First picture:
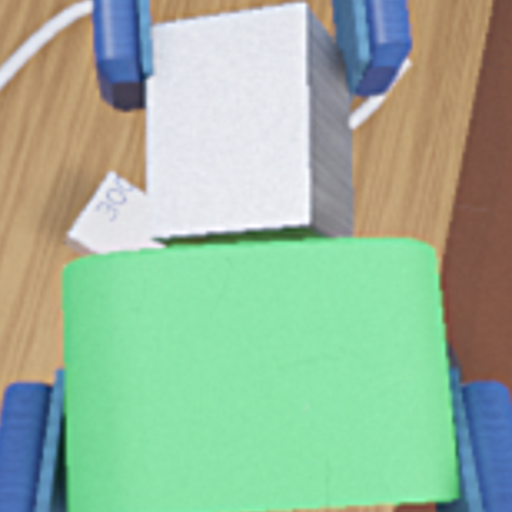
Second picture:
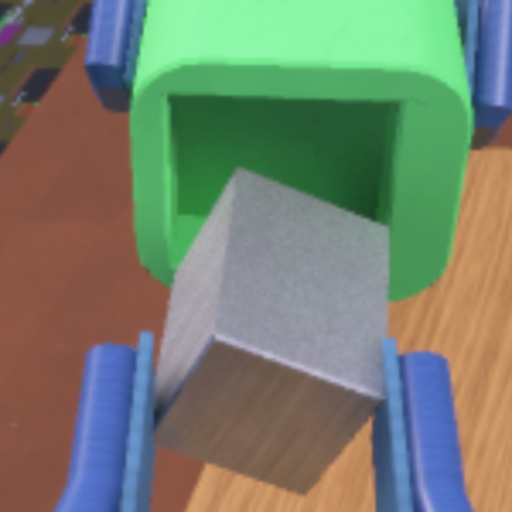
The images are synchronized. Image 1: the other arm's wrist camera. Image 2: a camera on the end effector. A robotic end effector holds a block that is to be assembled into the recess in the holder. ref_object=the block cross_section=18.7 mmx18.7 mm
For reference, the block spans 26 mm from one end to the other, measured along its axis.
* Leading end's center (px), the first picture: (255, 250)
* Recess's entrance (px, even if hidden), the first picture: (262, 276)
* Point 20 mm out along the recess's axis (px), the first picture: (250, 104)
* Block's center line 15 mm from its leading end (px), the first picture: (253, 126)
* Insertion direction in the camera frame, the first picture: [0.06, 0.97, -0.22]
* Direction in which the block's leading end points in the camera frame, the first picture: [0.01, 0.98, -0.22]
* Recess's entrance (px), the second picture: (279, 189)
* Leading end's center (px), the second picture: (278, 249)
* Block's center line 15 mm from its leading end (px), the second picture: (269, 343)
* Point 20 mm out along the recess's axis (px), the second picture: (277, 314)
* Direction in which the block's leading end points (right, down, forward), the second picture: [0.09, -0.65, 0.75]
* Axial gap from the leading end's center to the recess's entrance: 4.2 mm
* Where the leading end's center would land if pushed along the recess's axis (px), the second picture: (279, 225)
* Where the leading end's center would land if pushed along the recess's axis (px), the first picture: (257, 285)
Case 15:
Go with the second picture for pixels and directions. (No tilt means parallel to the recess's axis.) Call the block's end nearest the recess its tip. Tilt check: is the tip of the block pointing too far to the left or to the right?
right
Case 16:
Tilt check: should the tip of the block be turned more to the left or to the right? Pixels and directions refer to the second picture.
left
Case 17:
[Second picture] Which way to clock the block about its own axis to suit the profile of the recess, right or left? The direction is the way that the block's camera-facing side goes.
Left
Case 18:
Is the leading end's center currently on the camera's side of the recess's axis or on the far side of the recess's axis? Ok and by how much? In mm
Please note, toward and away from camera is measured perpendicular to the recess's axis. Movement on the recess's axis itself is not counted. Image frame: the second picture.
5.6 mm to the far side
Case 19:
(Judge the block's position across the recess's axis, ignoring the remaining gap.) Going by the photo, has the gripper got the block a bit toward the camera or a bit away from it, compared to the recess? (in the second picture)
A bit away from the camera, 5.6 mm.
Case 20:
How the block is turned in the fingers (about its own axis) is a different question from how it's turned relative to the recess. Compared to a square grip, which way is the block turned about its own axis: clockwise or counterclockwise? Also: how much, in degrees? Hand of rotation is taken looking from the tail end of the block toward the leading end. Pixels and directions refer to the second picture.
23° clockwise
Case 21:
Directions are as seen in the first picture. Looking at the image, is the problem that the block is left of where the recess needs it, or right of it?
It's left of it.
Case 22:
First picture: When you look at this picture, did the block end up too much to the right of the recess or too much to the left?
left
